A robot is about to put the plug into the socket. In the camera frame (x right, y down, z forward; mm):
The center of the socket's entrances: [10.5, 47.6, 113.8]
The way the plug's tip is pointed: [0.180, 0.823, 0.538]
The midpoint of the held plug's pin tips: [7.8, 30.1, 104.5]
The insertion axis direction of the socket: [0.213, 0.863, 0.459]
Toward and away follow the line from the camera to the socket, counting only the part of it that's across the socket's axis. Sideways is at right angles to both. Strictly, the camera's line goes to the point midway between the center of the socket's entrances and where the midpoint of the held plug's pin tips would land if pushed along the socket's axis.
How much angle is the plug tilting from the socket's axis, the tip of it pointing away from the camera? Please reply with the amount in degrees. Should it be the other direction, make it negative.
5.2

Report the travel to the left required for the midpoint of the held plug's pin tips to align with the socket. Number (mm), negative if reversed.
1.6

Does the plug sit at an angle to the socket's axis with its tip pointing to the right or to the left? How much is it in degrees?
Left, 1.3 degrees
